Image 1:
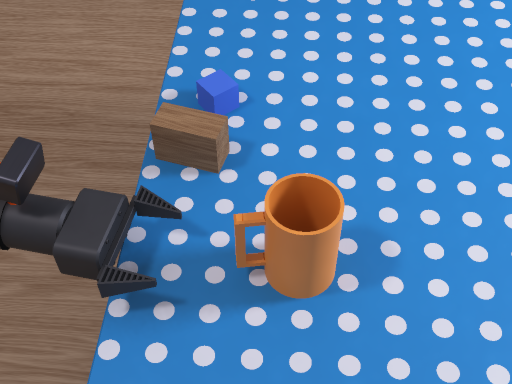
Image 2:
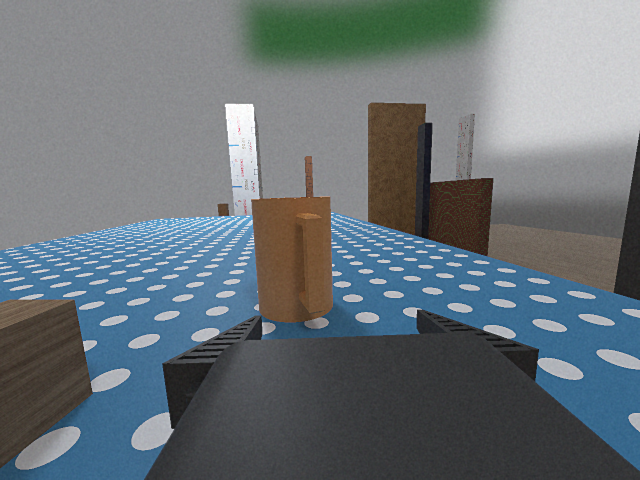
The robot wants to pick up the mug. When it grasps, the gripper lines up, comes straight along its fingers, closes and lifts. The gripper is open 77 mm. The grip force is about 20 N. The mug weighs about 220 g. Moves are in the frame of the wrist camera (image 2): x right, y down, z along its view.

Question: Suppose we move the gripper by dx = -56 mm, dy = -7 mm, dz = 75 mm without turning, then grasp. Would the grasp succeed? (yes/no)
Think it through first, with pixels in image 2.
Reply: Open fingertips: (210, 285) and (310, 281)
Their height above the table: 39 mm
Way in: a finger hits the mug at (310, 294).
Answer: no

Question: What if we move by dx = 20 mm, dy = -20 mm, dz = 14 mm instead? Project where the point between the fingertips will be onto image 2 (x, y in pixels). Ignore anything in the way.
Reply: (373, 278)

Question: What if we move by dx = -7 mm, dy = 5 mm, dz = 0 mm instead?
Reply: (324, 331)

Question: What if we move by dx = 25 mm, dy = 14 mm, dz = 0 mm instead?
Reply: (389, 349)

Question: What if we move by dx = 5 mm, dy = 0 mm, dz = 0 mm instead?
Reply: (350, 321)
